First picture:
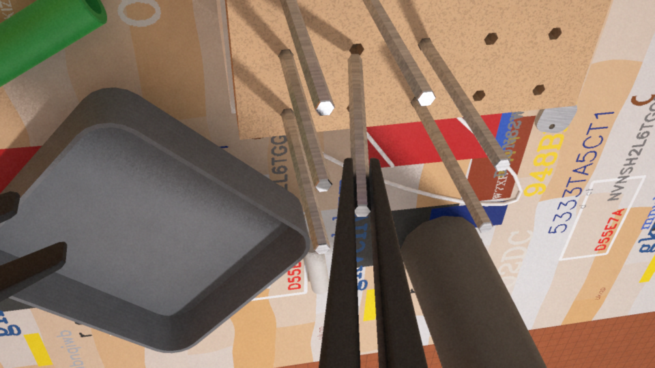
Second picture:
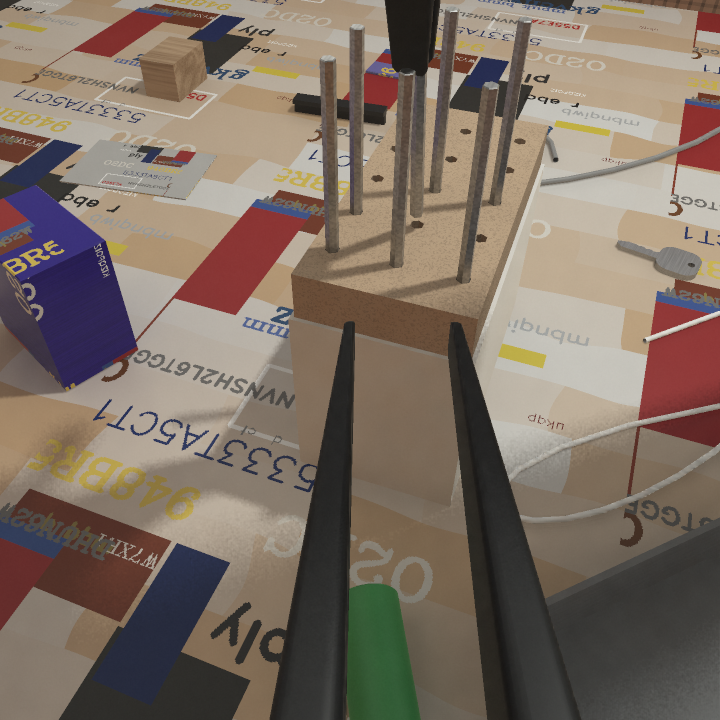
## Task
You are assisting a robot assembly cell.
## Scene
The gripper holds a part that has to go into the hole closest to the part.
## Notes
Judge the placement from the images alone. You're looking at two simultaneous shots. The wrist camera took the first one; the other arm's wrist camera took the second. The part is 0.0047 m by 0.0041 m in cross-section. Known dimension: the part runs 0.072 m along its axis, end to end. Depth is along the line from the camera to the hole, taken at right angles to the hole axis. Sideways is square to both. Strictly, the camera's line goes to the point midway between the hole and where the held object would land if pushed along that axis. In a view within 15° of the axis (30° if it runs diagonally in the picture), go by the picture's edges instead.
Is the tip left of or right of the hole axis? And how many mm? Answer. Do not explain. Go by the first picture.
Left, 1.8 mm

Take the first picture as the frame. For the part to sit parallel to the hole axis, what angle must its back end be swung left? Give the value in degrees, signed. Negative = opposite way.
-11

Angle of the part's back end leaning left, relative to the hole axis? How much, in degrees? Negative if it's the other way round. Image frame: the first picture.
11
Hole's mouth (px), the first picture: (356, 49)
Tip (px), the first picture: (354, 59)
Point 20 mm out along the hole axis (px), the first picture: (371, 81)
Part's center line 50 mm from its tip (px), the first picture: (359, 155)
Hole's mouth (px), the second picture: (416, 224)
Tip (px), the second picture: (416, 214)
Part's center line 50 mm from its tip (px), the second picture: (418, 92)
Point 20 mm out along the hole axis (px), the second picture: (420, 175)
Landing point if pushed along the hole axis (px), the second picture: (415, 227)
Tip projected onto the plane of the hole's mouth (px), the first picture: (351, 50)

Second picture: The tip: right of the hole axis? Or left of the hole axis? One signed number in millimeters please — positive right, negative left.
-0.4
